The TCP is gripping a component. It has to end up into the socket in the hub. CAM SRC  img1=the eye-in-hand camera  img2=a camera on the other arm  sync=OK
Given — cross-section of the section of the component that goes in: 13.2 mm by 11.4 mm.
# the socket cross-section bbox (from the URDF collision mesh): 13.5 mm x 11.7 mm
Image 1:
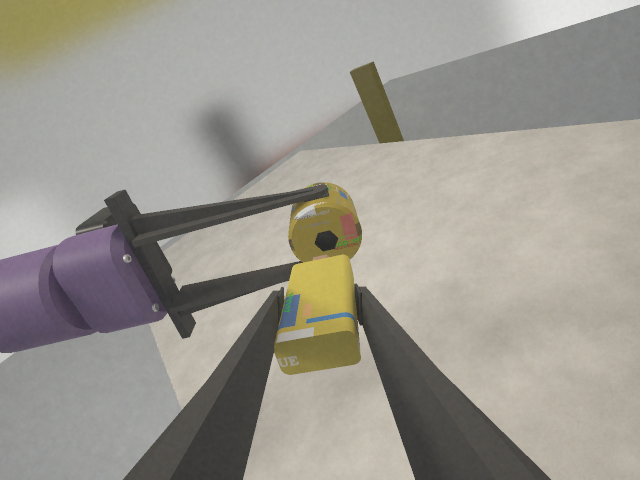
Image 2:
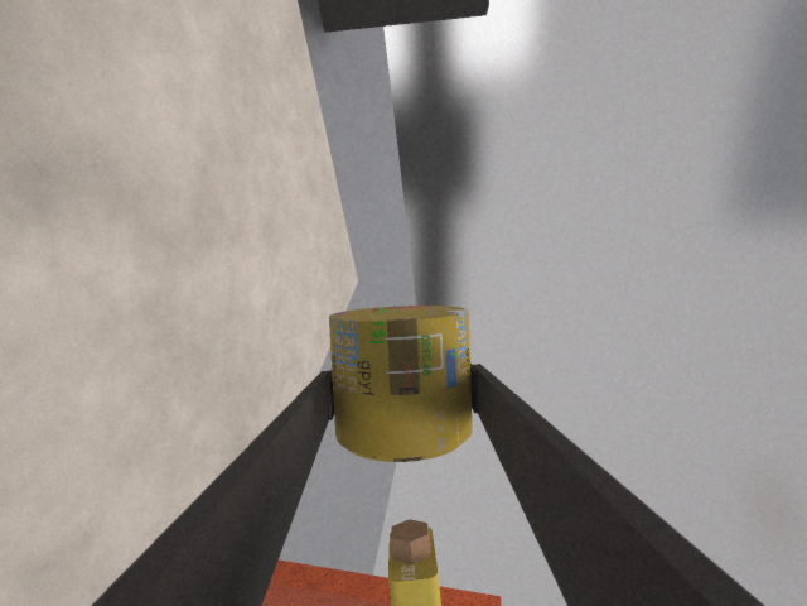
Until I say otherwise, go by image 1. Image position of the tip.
(323, 265)
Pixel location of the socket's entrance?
(326, 241)
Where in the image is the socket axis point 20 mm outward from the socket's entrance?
(328, 259)
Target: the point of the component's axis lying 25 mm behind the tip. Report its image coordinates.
(321, 295)
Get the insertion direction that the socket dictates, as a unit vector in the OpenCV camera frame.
[-0.03, -0.44, 0.90]
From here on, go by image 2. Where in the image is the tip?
(409, 530)
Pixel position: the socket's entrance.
(399, 434)
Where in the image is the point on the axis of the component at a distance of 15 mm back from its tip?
(414, 578)
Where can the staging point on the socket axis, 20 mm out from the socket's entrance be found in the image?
(402, 498)
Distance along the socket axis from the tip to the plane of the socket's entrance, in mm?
28.6 mm
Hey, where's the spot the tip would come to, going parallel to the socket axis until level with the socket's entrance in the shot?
(405, 437)
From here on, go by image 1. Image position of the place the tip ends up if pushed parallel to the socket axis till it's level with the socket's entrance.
(321, 238)
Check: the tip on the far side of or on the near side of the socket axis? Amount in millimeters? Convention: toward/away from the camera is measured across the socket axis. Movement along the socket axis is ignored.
near side, 1.5 mm
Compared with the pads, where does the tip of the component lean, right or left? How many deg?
right, 3.9 deg
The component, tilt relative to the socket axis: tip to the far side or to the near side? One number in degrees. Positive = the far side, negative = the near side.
+2.5
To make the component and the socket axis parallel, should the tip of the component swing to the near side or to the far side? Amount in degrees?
near side, 2.5 deg
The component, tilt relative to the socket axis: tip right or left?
right
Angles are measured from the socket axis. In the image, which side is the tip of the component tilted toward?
Right
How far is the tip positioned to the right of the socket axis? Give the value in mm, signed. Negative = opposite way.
-2.7
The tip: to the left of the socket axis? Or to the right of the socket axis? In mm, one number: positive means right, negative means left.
-2.7
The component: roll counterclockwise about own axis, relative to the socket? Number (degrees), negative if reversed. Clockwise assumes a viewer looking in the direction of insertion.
+0.3
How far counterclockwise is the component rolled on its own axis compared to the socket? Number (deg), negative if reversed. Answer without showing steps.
+0.3
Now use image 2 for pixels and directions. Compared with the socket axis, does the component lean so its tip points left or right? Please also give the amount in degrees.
left, 3.0 deg
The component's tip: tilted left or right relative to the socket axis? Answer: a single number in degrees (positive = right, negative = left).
-3.0
